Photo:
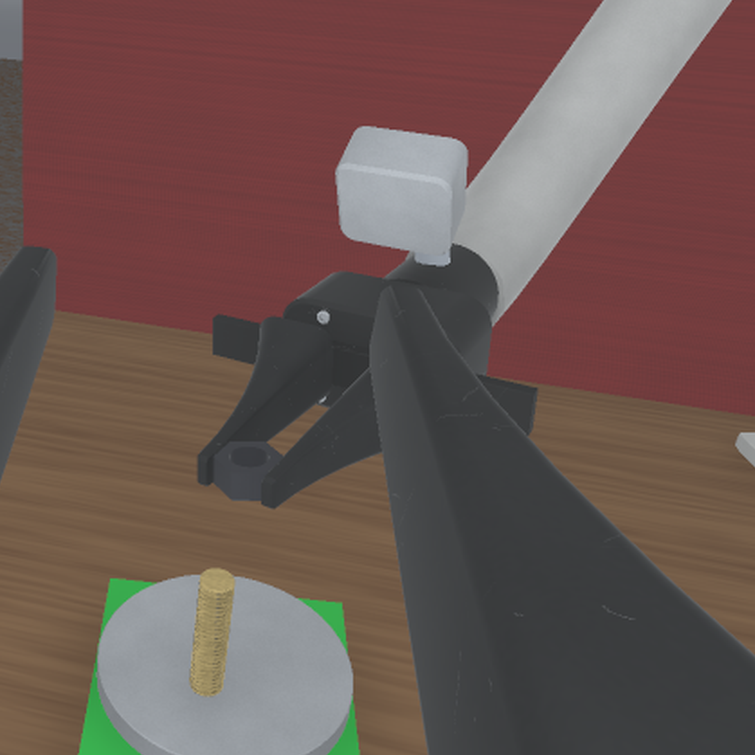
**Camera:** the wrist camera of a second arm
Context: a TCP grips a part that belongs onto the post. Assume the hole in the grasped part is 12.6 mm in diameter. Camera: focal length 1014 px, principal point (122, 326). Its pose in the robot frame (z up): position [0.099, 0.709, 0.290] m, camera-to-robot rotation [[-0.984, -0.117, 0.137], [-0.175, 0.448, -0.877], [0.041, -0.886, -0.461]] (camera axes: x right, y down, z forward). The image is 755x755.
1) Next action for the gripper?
Tilt the part's top 5° to the right and 3° nearer to the camera, pivoting on its lower end. Move the part 6.4 mm to the left and 7.1 mm nearer to the camera. Then slide it straight on.
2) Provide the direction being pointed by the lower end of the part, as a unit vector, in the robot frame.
[-0.09, 0.05, -0.99]
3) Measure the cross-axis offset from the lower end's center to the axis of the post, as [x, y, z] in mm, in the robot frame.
[6.3, 7.2, 0.0]
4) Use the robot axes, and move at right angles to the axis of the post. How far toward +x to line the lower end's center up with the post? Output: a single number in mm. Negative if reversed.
6.3
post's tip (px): (217, 579)
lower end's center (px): (248, 484)
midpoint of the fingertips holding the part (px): (233, 483)
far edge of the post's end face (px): (219, 567)
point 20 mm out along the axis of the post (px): (222, 531)
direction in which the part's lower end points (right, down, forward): [0.04, 0.92, 0.40]
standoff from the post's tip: 34.2 mm
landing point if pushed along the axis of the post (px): (238, 567)
